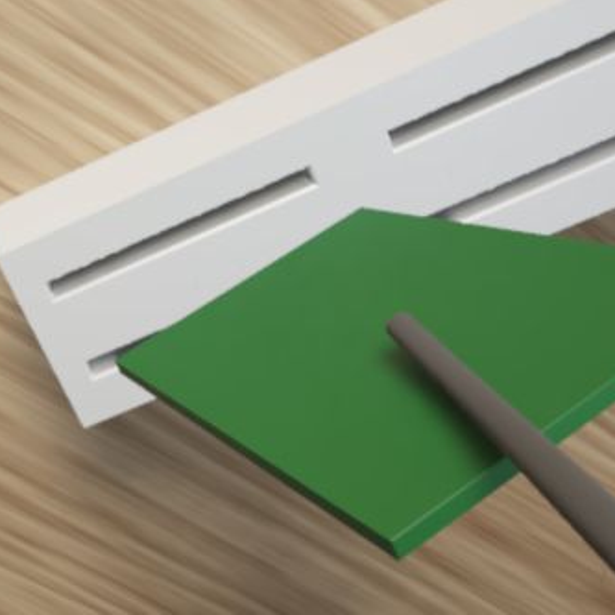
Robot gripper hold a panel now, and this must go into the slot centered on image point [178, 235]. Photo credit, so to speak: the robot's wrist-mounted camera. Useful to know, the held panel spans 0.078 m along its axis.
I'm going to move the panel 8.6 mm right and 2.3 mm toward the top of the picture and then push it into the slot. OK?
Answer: Not yet. That move goes the wrong way. Tilt the panel's back end 15 degrees left and 13 degrees toward the bottom of the picture, pivoting on its leading end. Shift the panel 8.6 mm left and 2.3 mm toward the top of the picture. Then slide it straight in.
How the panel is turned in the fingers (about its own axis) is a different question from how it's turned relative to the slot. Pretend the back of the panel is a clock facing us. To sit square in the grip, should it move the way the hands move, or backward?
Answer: It should move backward, 23°.
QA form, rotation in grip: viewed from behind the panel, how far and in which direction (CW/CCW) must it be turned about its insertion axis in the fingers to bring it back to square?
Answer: 23° CCW
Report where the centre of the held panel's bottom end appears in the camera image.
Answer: x=244, y=287
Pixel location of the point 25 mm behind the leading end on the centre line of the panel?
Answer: x=320, y=313
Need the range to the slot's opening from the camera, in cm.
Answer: 21.5 cm
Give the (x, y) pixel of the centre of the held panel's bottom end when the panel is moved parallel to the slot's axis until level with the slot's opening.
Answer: x=213, y=244
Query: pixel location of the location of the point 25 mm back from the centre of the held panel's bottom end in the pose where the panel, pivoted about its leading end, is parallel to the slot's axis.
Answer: x=284, y=344
